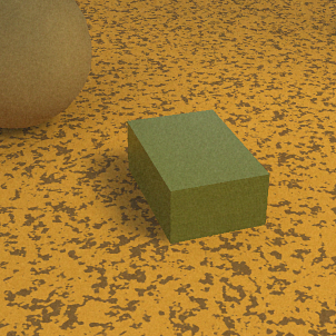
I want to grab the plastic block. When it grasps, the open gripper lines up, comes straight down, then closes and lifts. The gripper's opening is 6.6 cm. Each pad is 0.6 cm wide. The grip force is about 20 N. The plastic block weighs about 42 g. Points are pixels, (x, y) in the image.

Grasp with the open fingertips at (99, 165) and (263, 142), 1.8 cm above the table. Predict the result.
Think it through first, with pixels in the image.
Way in: clear.
The fingers overlap it by 0.4 cm from their tips.
Width at the pads: 3.6 cm
Once gripped, the pads press on it head-on.
Weight: about 42 g
Center of mass: (193, 170), 0.1 cm horizontally from the middle of where it's gripped
The pads can hold that.
Answer: It's held firmly, and lifts cleanly.
